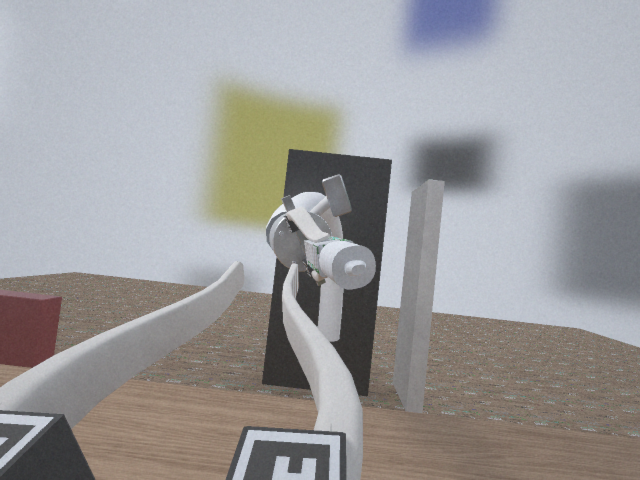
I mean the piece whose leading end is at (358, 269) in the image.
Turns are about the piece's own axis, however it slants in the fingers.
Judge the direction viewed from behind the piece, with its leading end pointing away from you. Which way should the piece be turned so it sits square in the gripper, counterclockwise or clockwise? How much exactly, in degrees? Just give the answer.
15° clockwise

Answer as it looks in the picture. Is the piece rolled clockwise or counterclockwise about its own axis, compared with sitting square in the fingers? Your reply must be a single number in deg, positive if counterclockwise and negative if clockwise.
-15

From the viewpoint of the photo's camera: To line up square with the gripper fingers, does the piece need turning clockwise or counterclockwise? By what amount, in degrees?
15° counterclockwise

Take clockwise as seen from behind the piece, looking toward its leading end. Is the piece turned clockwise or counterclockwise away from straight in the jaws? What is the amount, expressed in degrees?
15° counterclockwise
